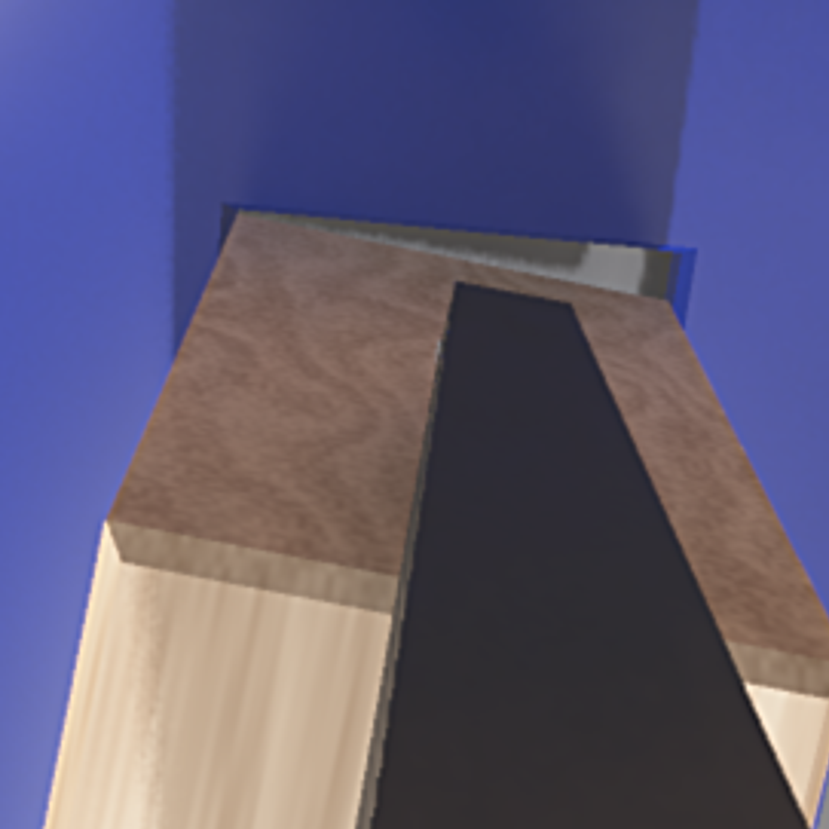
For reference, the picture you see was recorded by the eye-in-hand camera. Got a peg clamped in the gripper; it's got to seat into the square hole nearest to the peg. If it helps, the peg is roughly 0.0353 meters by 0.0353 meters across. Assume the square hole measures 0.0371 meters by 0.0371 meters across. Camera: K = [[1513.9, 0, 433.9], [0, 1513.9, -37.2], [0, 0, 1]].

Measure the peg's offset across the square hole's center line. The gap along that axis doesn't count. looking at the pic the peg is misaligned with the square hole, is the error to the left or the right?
to the left
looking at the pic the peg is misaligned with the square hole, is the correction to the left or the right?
to the right
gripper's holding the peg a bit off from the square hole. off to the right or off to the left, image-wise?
to the left
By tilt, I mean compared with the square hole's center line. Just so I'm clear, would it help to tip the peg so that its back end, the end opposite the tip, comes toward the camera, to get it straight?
No
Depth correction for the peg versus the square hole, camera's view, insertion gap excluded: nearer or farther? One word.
farther
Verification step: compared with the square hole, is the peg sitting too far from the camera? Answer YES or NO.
NO
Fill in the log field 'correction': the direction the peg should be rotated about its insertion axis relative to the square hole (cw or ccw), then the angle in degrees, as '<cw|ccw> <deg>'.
ccw 6
